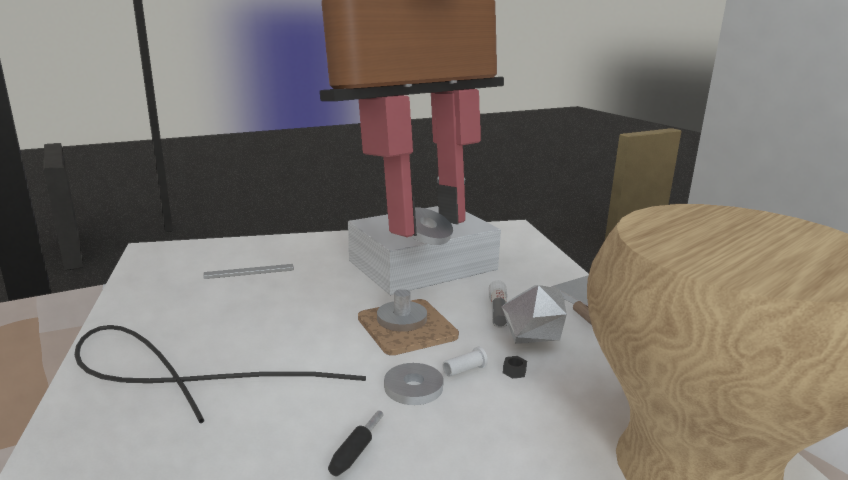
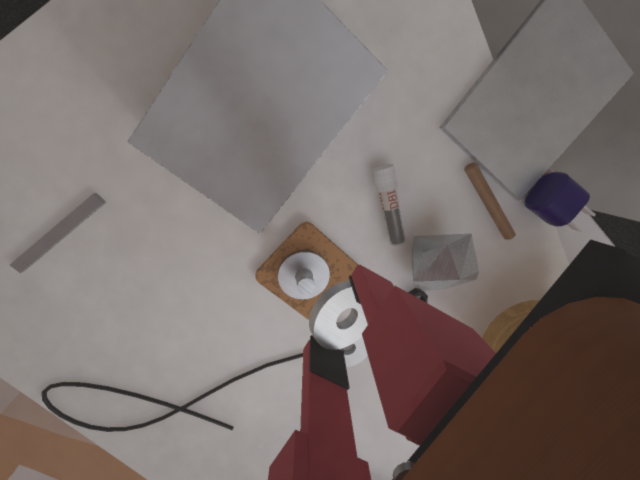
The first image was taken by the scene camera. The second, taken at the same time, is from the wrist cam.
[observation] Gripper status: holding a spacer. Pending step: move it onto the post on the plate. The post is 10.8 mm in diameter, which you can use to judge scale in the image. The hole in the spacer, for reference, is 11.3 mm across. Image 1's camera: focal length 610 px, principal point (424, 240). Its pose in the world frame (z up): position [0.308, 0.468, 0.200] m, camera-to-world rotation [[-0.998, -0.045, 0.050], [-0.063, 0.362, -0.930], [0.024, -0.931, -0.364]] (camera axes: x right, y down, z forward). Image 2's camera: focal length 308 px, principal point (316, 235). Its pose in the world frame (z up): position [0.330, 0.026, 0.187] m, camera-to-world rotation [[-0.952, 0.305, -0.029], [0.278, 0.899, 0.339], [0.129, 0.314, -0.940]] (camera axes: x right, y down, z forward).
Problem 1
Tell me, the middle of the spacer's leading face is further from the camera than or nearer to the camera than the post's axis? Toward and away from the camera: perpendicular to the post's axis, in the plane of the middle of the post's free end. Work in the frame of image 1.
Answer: Further
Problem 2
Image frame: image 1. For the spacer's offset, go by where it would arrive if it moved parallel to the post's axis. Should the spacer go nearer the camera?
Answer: Yes
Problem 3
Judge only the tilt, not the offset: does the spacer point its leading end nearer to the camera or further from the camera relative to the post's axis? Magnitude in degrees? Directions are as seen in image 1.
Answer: Further, 12 degrees
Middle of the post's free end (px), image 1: (402, 292)
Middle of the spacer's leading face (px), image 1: (425, 229)
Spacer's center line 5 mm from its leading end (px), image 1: (428, 223)
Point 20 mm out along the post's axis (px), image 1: (402, 264)
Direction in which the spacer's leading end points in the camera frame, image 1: [-0.30, 0.79, 0.53]
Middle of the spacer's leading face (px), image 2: (340, 311)
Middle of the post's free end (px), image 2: (306, 286)
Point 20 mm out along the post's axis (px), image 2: (310, 304)
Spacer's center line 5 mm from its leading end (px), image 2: (346, 318)
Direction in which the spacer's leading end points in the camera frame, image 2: [-0.45, -0.37, 0.81]
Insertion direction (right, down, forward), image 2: [-0.13, -0.31, 0.94]
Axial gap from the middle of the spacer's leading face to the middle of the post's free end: 42.6 mm
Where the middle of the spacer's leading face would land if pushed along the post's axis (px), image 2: (326, 272)
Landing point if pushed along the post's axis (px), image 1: (424, 290)
